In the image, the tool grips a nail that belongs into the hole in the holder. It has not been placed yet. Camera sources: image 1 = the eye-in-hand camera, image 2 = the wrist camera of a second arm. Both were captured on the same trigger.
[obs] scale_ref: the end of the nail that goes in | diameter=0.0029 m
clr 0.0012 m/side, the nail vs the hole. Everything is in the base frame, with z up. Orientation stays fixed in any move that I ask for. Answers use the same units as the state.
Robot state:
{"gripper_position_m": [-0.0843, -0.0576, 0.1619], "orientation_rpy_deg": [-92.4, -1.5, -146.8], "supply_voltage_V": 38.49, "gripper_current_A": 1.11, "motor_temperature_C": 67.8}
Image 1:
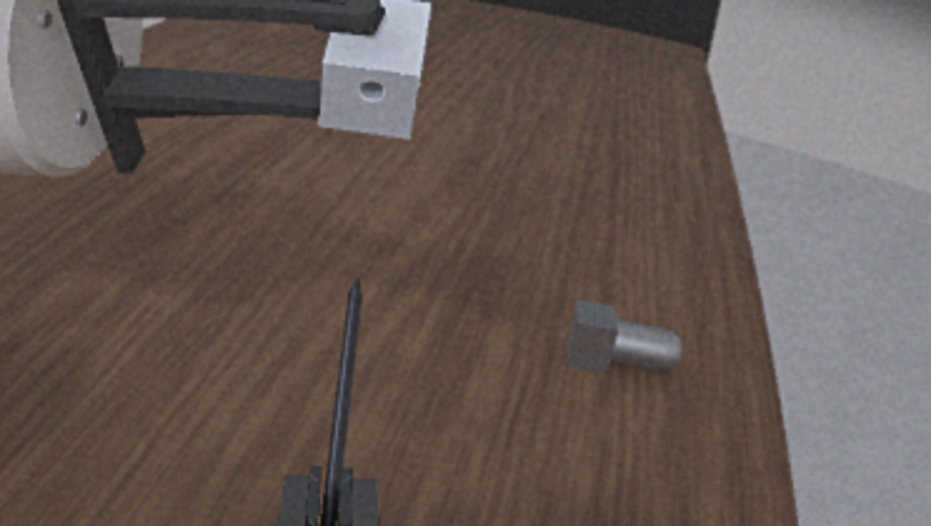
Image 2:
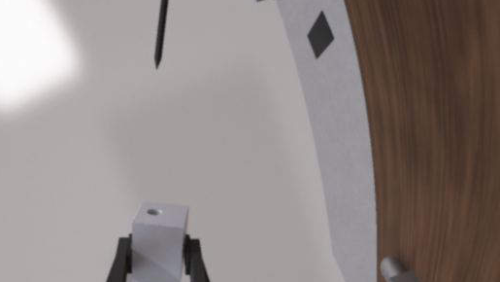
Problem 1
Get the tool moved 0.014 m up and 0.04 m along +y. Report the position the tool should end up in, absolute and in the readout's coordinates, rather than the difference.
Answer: [-0.0843, -0.0176, 0.1759]
